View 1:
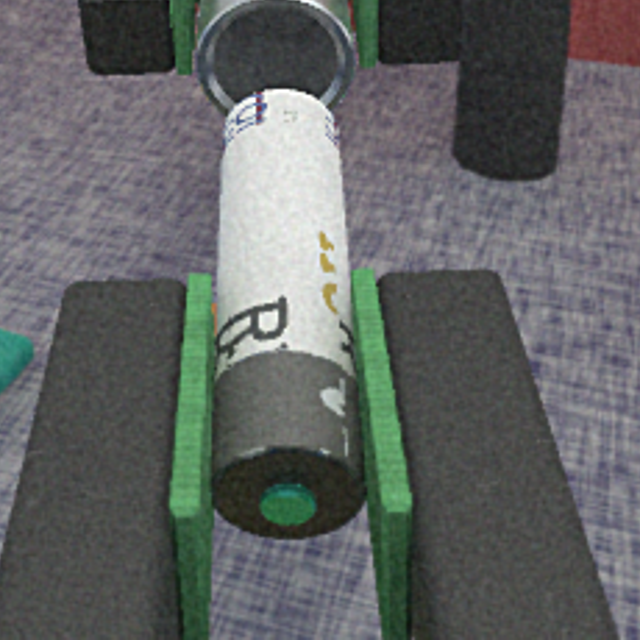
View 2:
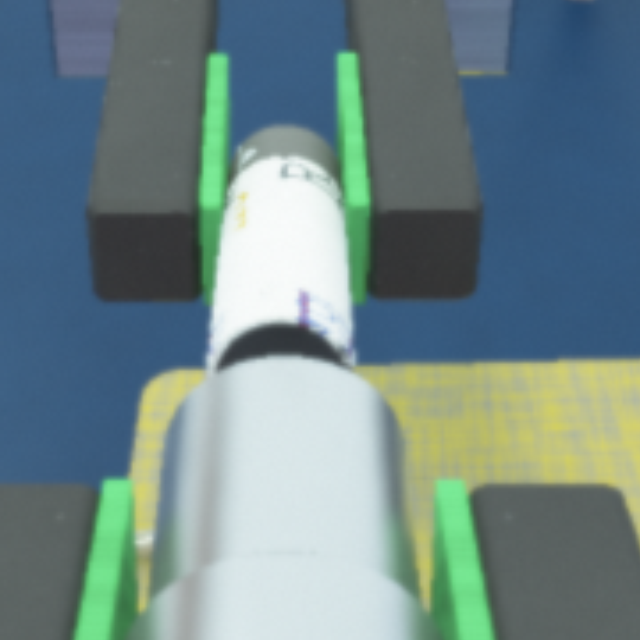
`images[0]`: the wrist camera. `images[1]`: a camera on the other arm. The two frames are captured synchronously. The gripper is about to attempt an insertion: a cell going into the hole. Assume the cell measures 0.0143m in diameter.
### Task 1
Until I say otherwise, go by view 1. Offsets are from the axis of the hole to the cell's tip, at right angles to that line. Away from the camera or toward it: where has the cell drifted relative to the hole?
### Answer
Away from it

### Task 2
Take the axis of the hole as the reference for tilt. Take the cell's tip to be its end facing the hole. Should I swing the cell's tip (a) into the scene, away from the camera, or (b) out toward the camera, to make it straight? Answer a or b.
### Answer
a
